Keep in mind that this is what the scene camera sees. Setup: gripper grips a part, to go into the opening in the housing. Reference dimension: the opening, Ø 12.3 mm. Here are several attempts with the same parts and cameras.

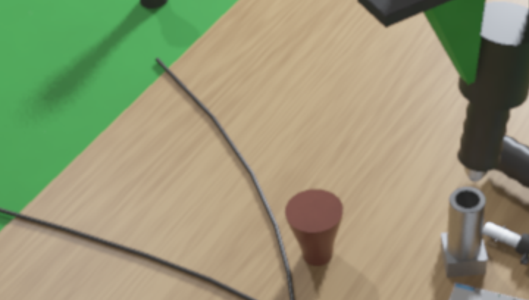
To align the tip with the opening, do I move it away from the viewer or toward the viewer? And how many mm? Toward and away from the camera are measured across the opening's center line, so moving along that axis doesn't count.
toward, 4.2 mm

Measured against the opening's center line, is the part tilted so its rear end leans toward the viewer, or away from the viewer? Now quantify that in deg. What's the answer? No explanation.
away, 4°

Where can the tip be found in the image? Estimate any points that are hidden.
(474, 177)

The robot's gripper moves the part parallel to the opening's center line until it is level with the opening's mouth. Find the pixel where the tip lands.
(473, 193)

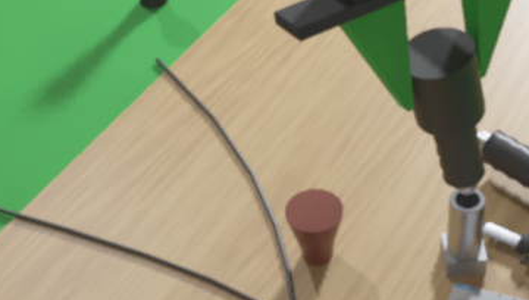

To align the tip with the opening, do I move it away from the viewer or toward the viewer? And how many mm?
away, 0.2 mm

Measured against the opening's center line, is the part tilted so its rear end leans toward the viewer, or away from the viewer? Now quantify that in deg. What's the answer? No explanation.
toward, 3°

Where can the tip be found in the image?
(467, 189)

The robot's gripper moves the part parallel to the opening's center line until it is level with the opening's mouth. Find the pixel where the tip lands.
(466, 199)

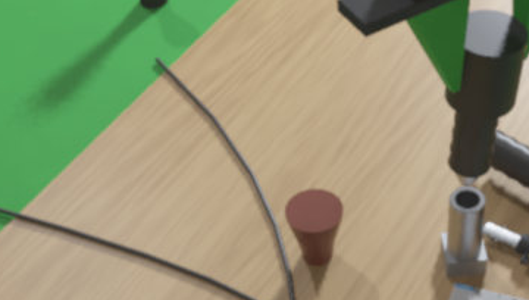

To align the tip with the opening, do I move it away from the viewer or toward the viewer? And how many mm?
toward, 1.7 mm

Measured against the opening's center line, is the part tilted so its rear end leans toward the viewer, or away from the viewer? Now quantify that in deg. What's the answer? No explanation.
away, 1°

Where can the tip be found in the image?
(466, 181)

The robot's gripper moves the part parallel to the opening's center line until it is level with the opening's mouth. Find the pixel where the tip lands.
(465, 196)

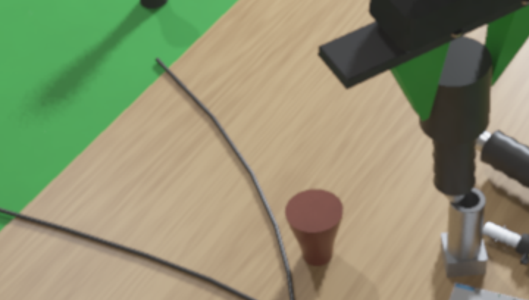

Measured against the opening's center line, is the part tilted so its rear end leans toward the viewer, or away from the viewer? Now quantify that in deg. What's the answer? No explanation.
toward, 3°

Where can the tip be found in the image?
(454, 197)

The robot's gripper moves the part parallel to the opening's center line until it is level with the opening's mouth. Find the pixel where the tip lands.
(454, 199)

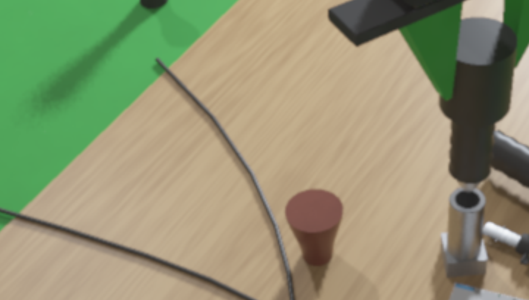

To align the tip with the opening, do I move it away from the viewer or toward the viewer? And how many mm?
0.0 mm

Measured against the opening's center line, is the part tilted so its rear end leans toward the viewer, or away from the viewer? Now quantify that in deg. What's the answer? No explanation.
0°

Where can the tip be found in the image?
(468, 186)

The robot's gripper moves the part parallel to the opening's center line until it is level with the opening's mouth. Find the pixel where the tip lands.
(467, 199)

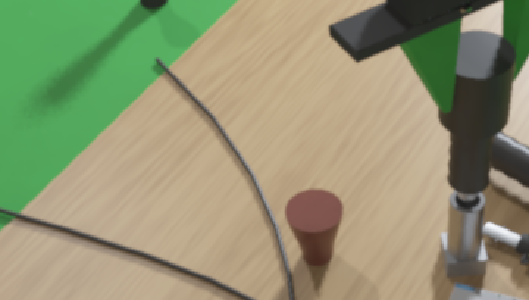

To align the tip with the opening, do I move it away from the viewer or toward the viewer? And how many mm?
away, 0.1 mm

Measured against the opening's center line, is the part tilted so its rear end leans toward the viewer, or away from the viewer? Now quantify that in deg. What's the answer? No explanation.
0°

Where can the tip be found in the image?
(467, 196)

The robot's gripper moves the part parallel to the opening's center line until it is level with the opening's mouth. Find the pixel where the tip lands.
(466, 199)

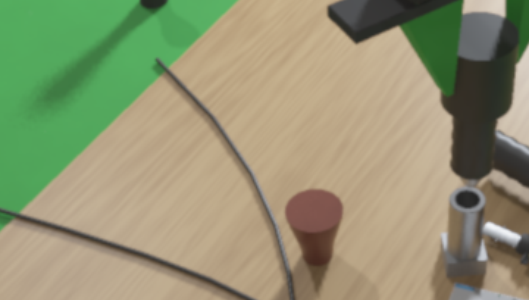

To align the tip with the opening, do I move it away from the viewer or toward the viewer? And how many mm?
away, 1.9 mm

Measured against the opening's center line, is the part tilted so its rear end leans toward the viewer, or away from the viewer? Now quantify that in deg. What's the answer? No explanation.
toward, 1°

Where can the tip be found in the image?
(470, 182)

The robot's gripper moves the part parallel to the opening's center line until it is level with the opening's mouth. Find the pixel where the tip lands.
(468, 202)

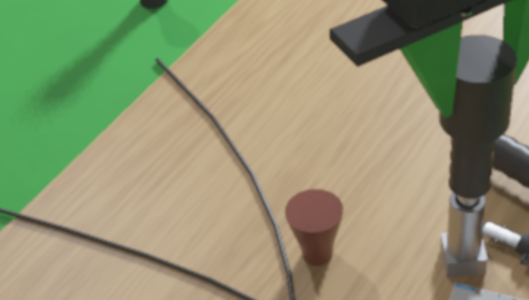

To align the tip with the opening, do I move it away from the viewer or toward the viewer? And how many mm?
away, 2.3 mm

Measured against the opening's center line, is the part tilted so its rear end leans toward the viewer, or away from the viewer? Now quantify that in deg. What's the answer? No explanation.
0°

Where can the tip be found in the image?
(468, 201)

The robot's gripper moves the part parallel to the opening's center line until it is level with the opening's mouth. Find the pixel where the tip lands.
(468, 202)
